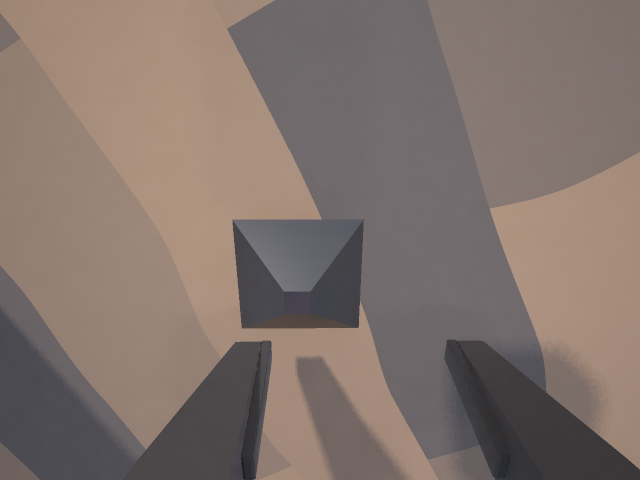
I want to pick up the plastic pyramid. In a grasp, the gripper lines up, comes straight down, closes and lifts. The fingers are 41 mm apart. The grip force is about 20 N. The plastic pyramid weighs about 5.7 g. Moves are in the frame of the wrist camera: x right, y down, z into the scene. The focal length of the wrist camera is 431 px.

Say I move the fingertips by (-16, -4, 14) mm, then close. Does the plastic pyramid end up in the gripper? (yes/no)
no

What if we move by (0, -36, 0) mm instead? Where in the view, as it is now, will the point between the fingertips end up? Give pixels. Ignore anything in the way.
(358, 195)
